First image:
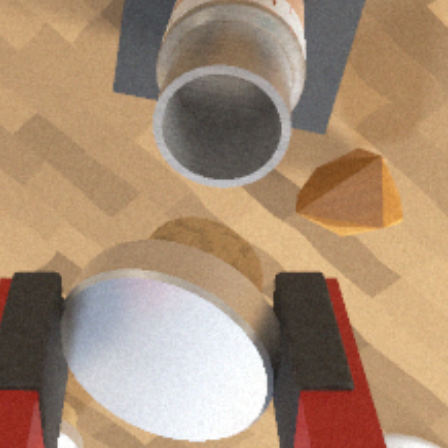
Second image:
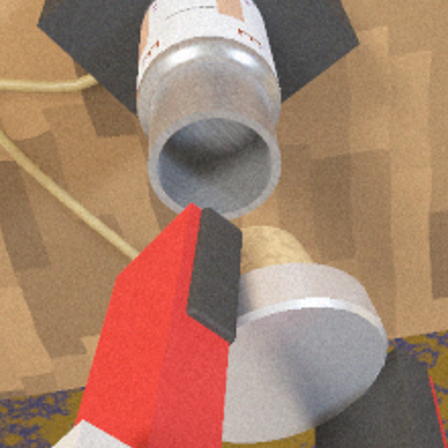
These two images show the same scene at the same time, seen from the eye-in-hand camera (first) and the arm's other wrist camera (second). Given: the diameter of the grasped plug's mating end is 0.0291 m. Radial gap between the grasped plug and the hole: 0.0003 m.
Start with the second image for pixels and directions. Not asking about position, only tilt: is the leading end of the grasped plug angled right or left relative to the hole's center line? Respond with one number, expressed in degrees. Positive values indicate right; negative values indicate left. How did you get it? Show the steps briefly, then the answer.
Leading end at (246, 270)
20 mm back along its center line: (272, 346)
If it were straight, that would be at (255, 341)
The difference has a component of 16.5 px right
At about 5.35 px/mm, that's 16.5 / 5.35 = 3.1 mm
Its back end leans asin(3.1 / 20) = 9° that way, so its leading end points left
Answer: -9
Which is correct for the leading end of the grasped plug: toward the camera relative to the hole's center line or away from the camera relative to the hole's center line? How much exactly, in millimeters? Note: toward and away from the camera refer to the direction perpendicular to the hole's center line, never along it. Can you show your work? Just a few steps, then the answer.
The second image: leading end at (246, 270), hole at (215, 168)
The first image: leading end at (203, 267), hole at (220, 129)
Let g be the gap along the axis, d the offset away from the second image's camera, and s the offset to the right in the second image
s ≈ 4.7 mm
In the second image it looks 21.6 mm out along the axis: 0.56 g + 0.83 d - 0.02 s = 21.6
In the first image it looks 28.3 mm out along the axis: 0.48 g - 0.54 d + 0.69 s = 28.3
Solving: g = 46.4 mm, d = -5.2 mm
Answer: Toward, 5.2 mm
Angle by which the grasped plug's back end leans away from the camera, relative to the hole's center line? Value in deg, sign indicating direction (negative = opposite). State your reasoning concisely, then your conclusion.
Leading end at (246, 270)
20 mm back along its center line: (272, 346)
If it were straight, that would be at (255, 341)
The difference has a component of 8.4 px away from the camera
At about 3.75 px/mm, that's 8.4 / 3.75 = 2.2 mm
Its back end leans asin(2.2 / 20) = 6° that way, so its leading end points toward the camera
Answer: 6
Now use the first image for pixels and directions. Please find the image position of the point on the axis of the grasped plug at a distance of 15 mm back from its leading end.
(180, 316)
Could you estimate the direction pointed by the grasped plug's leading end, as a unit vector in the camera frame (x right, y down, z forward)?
[0.33, -0.53, 0.78]
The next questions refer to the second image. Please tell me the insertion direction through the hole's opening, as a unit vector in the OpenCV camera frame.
[-0.10, -0.57, 0.82]
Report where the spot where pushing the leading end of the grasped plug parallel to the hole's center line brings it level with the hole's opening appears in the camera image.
(231, 150)
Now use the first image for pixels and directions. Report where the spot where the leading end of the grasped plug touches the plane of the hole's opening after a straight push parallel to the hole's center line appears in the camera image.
(220, 152)
